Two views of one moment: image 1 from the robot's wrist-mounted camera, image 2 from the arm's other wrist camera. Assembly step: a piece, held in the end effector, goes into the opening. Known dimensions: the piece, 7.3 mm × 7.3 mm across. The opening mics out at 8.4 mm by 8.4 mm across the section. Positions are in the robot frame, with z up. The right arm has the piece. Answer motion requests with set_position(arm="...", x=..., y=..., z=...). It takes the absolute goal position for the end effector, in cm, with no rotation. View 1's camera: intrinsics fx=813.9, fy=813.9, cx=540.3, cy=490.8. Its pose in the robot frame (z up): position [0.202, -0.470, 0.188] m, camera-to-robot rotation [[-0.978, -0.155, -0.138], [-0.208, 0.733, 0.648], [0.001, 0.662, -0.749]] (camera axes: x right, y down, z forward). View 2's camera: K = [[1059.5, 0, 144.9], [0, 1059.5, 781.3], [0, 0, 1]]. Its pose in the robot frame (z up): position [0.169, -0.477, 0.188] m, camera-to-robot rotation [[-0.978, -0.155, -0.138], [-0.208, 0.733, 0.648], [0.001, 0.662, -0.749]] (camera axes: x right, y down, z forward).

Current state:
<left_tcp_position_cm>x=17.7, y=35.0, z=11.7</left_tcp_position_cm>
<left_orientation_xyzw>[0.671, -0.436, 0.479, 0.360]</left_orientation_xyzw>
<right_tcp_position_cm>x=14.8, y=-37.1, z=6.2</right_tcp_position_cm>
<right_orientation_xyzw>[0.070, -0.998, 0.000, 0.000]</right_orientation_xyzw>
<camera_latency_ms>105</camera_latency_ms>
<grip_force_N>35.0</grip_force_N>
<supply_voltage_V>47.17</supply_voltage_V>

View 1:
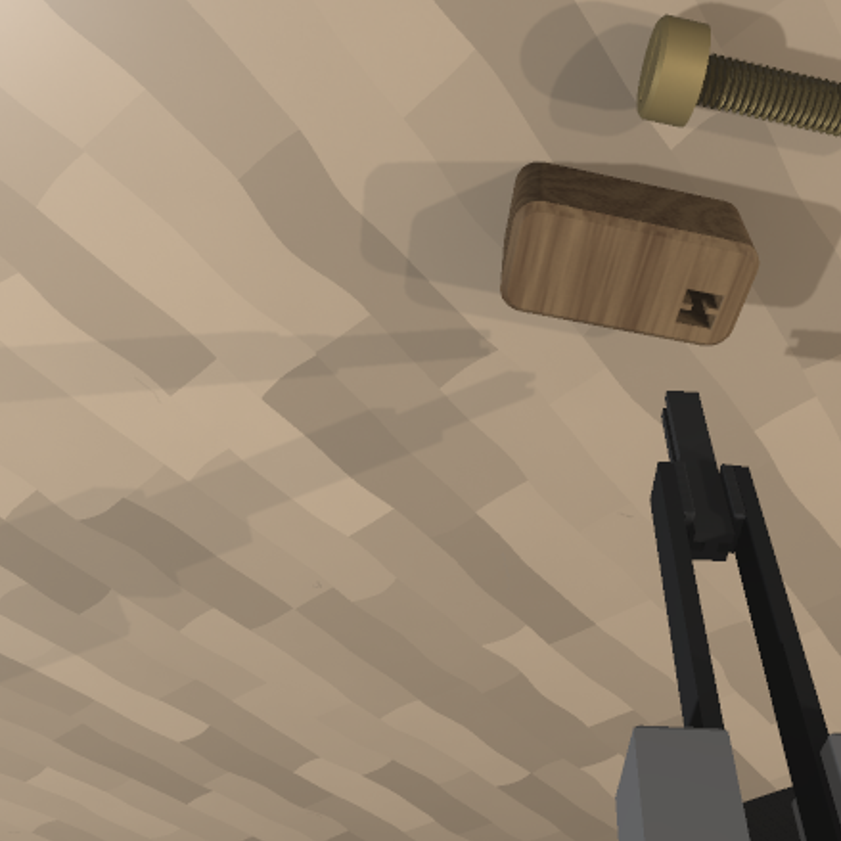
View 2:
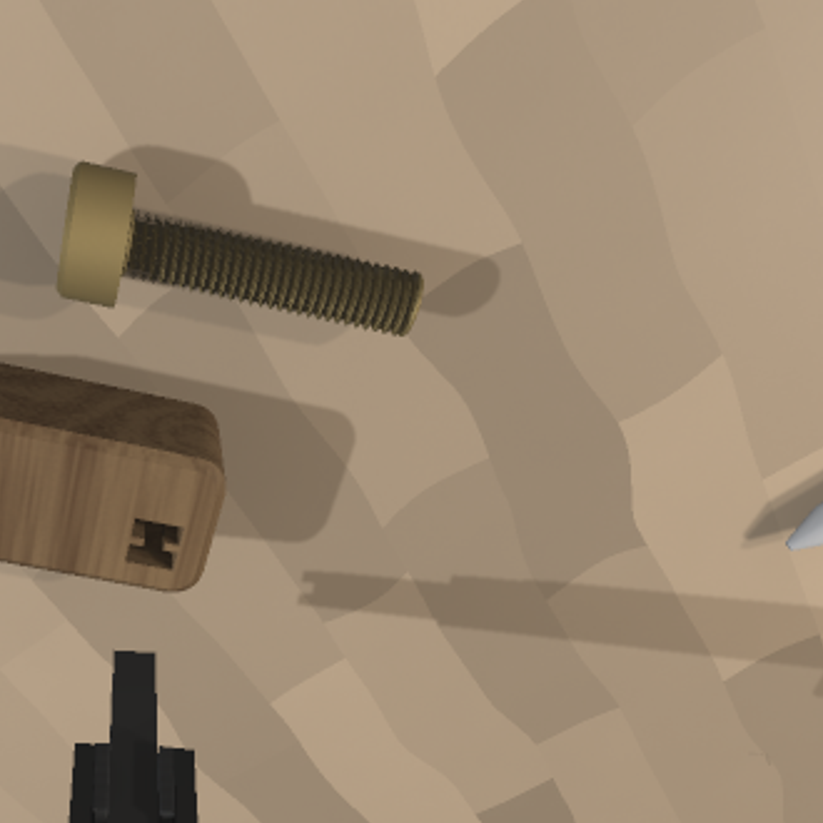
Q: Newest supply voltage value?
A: 47.17 V
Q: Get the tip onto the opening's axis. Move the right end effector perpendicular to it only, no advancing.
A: set_position(arm="right", x=14.8, y=-39.0, z=6.2)
